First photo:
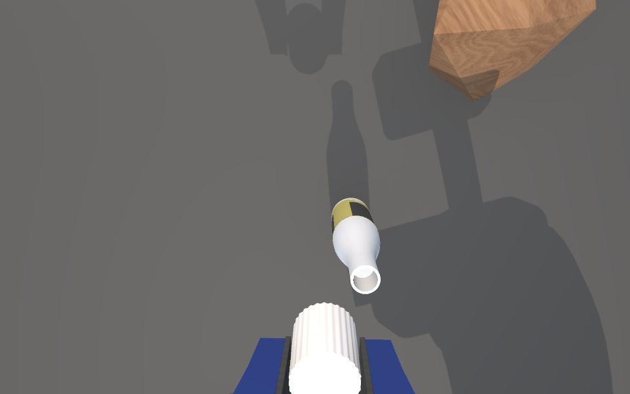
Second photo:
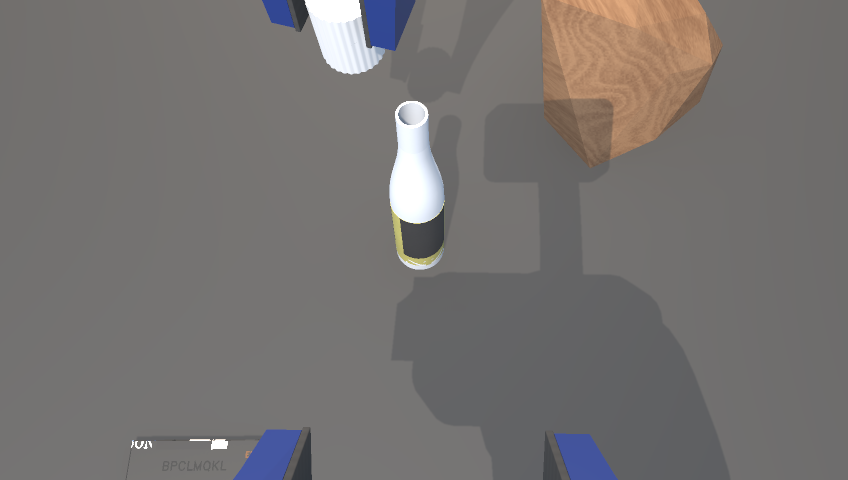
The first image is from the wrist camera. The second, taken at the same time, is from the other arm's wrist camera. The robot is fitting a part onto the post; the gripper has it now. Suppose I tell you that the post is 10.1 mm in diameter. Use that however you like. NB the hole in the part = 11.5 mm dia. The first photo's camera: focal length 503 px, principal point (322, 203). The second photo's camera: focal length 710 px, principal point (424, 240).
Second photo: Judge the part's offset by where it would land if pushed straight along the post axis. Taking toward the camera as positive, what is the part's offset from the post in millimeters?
-2 mm
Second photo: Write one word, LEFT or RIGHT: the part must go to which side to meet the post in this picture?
RIGHT
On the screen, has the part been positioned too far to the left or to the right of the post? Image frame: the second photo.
It has been positioned too far to the left.
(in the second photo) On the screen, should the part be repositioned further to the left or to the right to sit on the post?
It should be repositioned further to the right.
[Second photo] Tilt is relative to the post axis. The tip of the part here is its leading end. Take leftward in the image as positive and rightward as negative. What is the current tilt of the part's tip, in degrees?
-3°
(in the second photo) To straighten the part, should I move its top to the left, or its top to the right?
Top to the right
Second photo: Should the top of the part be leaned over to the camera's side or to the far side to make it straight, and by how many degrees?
To the far side, 7 degrees.
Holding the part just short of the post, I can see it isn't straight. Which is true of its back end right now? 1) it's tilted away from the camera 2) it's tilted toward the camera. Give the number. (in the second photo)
2
